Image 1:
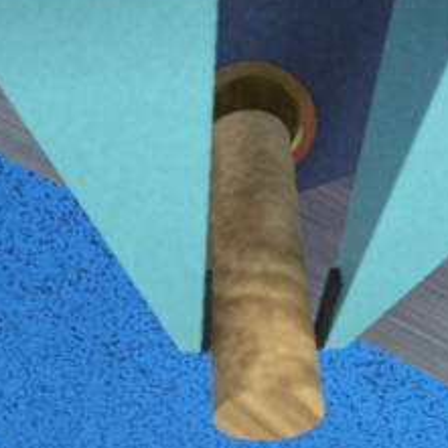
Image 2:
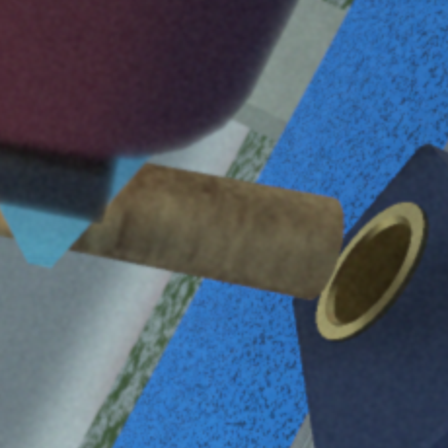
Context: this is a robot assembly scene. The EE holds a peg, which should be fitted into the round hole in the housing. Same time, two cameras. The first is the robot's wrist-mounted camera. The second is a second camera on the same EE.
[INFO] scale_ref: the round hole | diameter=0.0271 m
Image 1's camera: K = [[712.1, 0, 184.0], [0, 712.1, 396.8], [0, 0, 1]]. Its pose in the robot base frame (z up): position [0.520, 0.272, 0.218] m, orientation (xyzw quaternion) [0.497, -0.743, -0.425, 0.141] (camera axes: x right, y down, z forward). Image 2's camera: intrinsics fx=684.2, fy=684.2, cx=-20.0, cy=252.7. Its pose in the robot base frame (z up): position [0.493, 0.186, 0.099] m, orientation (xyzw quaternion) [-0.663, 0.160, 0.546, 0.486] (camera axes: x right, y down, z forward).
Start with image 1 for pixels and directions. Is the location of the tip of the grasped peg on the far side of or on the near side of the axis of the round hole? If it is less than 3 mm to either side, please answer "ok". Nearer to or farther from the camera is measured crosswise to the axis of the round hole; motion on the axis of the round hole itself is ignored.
ok
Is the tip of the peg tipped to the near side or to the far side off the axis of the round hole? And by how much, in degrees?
Near side, 7 deg
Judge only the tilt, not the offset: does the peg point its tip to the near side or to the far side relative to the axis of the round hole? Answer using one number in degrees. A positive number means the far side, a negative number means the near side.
-7
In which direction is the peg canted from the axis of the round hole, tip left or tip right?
Left
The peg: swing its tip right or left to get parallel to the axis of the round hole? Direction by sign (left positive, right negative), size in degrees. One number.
-15
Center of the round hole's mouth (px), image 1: [252, 123]
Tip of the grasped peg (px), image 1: [245, 146]
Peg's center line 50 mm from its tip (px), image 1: [257, 289]
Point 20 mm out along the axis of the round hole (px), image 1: [241, 162]
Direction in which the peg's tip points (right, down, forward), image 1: [-0.02, -0.88, 0.47]
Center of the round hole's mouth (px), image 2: [365, 270]
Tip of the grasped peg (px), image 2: [319, 248]
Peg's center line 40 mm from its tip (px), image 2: [152, 215]
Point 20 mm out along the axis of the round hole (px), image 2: [288, 231]
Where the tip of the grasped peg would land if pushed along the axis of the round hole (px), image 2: [364, 271]
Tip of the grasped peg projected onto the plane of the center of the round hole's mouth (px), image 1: [252, 124]
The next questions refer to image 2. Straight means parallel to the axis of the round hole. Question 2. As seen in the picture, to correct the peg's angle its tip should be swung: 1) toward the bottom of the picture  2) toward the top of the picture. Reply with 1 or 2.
1
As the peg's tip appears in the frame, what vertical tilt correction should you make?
Tip tilted down
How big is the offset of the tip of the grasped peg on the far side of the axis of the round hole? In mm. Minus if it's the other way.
0
